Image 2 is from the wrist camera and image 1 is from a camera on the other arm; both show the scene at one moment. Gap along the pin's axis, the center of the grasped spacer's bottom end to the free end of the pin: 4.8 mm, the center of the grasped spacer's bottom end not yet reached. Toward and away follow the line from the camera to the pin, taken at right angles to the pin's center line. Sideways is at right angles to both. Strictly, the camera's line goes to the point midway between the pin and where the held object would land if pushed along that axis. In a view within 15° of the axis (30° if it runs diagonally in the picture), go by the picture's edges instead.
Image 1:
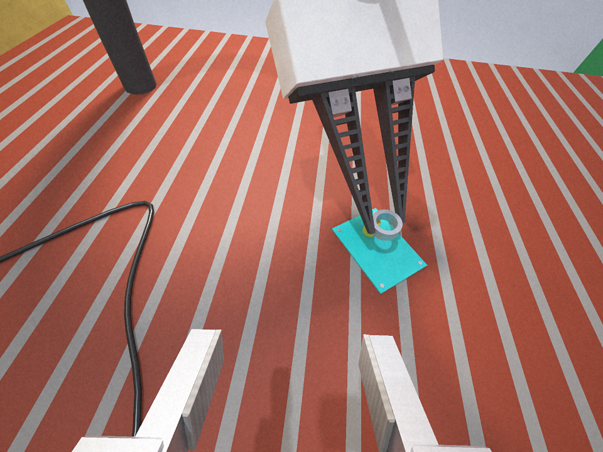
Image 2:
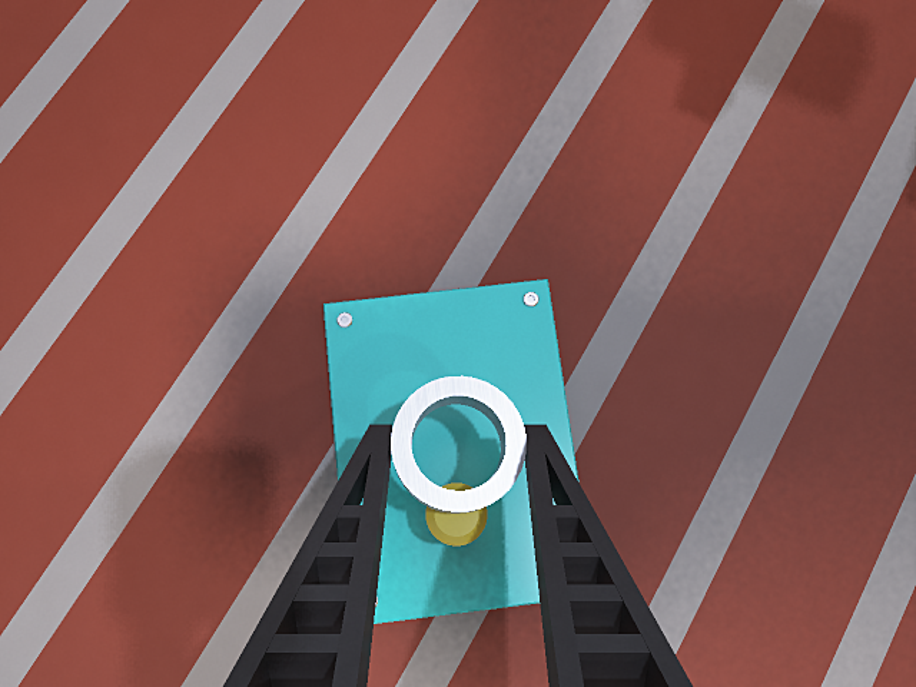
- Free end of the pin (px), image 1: [374, 220]
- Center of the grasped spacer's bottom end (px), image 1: [383, 228]
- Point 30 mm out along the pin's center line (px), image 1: [383, 200]
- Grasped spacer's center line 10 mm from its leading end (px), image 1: [386, 222]
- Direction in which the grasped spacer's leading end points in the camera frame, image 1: [-0.01, 0.55, 0.83]
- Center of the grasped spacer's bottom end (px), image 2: [456, 448]
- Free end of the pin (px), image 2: [456, 513]
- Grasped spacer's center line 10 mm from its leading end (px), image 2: [458, 443]
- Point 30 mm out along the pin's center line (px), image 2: [457, 508]
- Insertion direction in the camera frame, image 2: [-0.01, 0.24, 0.97]
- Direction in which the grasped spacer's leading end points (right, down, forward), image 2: [-0.05, 0.24, 0.97]
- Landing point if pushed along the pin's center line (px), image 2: [456, 450]
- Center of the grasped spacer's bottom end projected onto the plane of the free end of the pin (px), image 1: [382, 231]
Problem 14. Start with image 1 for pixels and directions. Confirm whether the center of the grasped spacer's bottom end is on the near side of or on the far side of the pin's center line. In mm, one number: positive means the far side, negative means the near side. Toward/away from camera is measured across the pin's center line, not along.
-8.2
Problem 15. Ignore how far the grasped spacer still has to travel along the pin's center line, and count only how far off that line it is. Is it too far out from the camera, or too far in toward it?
Too far in toward the camera, 8.2 mm.
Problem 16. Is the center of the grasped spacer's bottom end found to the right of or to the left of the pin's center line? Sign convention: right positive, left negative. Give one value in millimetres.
11.4
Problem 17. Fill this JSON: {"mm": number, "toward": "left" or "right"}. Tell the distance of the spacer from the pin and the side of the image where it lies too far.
{"mm": 11.4, "toward": "right"}
